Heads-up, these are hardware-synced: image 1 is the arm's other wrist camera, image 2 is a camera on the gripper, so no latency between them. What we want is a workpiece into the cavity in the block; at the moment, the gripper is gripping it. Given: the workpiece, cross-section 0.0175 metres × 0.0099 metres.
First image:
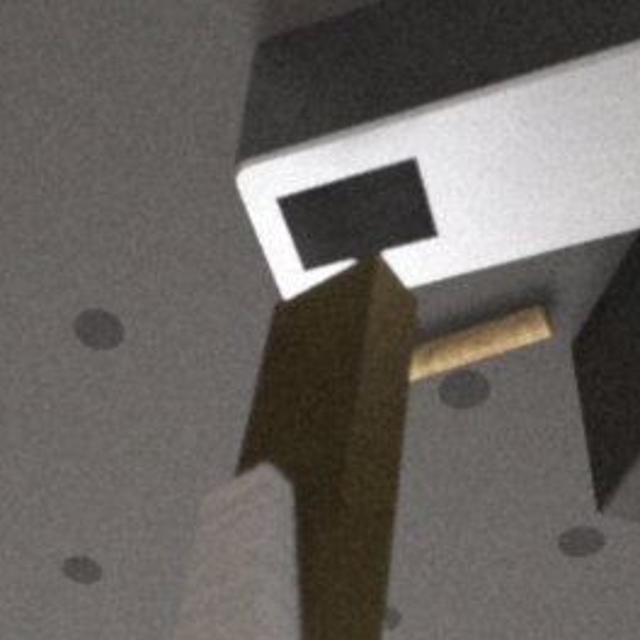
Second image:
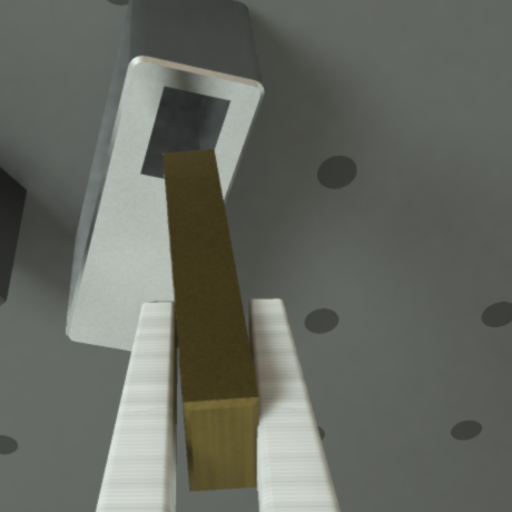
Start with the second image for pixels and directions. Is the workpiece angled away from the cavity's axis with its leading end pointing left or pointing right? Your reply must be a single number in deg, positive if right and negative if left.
-2

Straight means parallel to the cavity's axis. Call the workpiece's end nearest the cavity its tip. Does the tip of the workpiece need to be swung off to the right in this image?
Yes.

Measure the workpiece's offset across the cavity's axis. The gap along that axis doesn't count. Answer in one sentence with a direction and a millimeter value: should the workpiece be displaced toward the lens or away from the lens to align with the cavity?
It should be displaced 0.9 mm away from the lens.

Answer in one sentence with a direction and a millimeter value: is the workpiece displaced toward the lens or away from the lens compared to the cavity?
It is displaced 0.9 mm toward the lens.

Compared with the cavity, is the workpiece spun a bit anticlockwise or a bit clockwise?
anticlockwise

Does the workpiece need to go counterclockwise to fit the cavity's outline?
No

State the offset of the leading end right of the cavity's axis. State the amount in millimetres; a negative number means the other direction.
+0.7

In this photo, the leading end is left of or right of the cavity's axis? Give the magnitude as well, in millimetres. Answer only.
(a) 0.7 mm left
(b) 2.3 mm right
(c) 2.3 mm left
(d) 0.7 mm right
d

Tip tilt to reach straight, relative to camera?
4° toward the camera.

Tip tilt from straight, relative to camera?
4° away from the camera.

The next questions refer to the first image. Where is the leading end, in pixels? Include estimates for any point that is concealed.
(345, 298)

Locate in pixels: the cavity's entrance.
(357, 217)

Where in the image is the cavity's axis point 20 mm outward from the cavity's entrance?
(354, 296)

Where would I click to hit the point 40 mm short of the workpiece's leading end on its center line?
(311, 504)

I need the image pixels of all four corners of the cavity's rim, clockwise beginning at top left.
(273, 197), (416, 155), (440, 237), (303, 274)

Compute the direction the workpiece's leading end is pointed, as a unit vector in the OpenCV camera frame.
[0.18, -0.73, 0.66]

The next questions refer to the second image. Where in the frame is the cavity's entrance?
(184, 138)

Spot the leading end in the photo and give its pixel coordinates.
(190, 188)

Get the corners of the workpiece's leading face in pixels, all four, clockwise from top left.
(166, 154), (210, 150), (212, 221), (171, 224)

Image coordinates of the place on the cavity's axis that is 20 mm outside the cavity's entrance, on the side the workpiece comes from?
(186, 191)

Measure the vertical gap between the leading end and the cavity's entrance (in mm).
20.6 mm

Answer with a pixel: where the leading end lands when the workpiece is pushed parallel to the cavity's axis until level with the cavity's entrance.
(187, 134)

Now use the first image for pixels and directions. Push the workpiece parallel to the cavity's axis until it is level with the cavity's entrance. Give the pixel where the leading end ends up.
(349, 217)

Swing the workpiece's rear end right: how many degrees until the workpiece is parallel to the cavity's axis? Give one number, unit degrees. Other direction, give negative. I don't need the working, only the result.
+4
